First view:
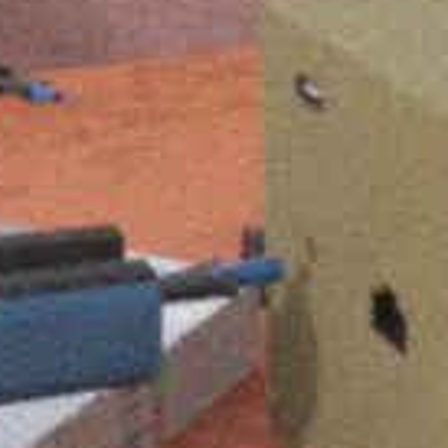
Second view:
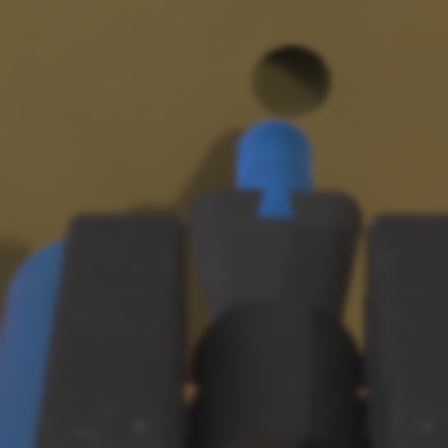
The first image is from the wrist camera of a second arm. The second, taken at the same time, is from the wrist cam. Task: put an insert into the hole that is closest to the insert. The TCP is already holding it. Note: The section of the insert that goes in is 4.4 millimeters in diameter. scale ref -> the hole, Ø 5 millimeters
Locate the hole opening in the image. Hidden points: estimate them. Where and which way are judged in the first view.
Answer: [311, 252]
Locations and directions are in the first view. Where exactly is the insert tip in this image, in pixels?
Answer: [279, 267]
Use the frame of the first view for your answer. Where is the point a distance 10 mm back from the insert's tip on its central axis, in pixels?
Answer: [221, 278]
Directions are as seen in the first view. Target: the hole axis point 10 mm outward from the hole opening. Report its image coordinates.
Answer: [254, 263]
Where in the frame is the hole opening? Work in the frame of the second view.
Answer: [291, 81]
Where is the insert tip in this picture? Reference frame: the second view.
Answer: [275, 151]
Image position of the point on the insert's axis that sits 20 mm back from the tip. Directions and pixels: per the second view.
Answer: [276, 318]
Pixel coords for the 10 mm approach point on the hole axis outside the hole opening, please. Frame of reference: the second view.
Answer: [294, 154]
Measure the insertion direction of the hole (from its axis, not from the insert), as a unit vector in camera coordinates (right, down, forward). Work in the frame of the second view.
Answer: [0.00, -0.50, 0.86]
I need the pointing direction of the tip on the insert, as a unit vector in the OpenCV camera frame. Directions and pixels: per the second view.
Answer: [0.01, -0.50, 0.86]
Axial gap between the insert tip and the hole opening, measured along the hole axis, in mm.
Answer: 5.4 mm
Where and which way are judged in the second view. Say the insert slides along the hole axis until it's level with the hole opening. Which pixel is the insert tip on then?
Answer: [274, 113]
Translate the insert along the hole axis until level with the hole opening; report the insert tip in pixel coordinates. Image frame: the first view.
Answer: [309, 261]
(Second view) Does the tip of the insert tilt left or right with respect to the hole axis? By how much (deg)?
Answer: 0°
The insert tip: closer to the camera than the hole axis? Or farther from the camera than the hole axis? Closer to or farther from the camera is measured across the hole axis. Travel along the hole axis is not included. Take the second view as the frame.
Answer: farther
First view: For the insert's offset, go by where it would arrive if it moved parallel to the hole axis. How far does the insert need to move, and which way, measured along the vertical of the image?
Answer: 1.5 mm toward the top
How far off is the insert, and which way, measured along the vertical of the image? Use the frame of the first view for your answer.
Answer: 1.5 mm toward the bottom
